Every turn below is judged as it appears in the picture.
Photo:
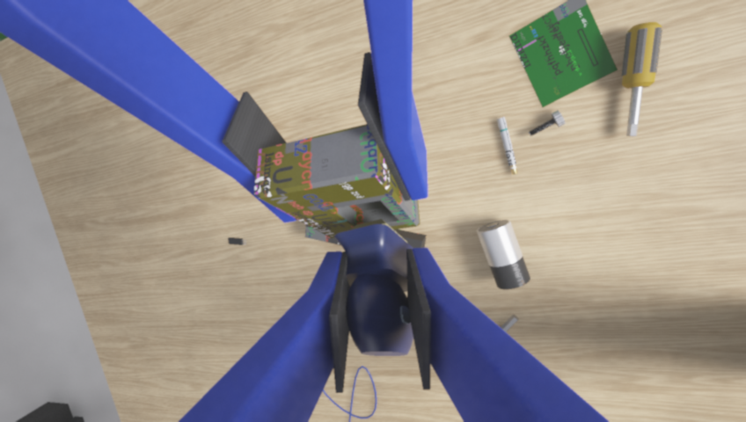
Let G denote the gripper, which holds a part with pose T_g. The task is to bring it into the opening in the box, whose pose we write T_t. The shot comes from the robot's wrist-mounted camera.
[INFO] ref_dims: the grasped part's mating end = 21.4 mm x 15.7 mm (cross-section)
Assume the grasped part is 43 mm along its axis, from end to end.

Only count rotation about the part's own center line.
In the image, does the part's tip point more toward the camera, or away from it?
Away

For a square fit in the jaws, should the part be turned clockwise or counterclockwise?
Clockwise
